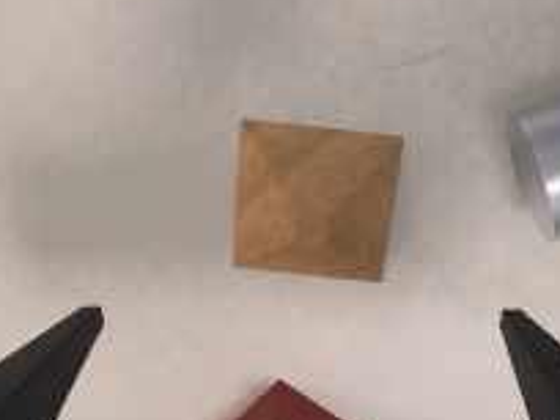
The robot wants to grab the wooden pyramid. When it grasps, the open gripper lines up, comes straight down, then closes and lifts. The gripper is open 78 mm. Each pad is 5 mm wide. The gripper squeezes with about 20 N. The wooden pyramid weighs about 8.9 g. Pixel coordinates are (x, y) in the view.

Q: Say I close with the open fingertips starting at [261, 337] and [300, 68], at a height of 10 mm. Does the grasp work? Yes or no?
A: No
